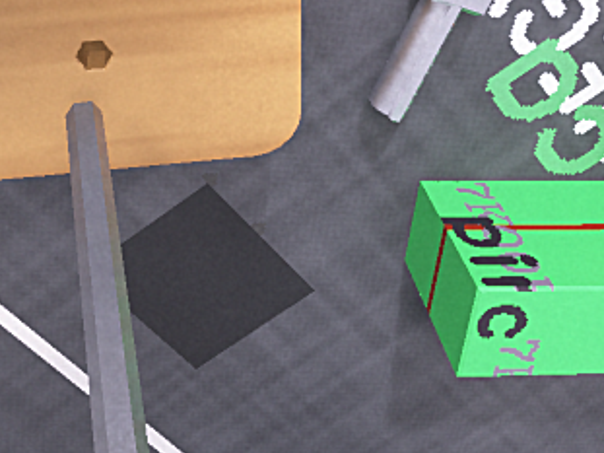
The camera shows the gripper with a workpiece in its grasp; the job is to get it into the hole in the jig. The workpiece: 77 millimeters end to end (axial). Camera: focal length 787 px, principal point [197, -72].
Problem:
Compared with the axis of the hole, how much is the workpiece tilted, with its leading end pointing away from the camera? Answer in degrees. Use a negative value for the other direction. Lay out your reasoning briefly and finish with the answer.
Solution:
Leading end at [83, 111]
30 mm back along its center line: [105, 305]
If it were straight, that would be at [68, 266]
The difference has a component of 45.8 px away from the camera
At about 7.03 px/mm, that's 45.8 / 7.03 = 6.5 mm
Its tail end leans asin(6.5 / 30) = 13° that way, so its leading end points toward the camera
So: -13
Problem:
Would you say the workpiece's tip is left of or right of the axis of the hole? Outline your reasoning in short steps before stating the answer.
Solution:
Leading end at [83, 111], hole at [94, 56]
Gap along the axis ≈ 18.0 mm
Pushed straight in, it lands at [89, 51]
Its miss has a component of 5.2 px left
Scale that way ≈ 6.04 px/mm
Offset = 5.2 / 6.04 = 0.9 mm
So: left
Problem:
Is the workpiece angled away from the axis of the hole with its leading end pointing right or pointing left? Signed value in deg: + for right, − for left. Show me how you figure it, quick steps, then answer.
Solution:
Leading end at [83, 111]
30 mm back along its center line: [105, 305]
If it were straight, that would be at [68, 266]
The difference has a component of 40.5 px right
At about 8.99 px/mm, that's 40.5 / 8.99 = 4.5 mm
Its tail end leans asin(4.5 / 30) = 9° that way, so its leading end points left
So: -9
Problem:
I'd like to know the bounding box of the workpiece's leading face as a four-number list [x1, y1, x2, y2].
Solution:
[66, 99, 100, 123]
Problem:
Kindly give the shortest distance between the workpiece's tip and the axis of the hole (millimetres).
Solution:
1.2 mm
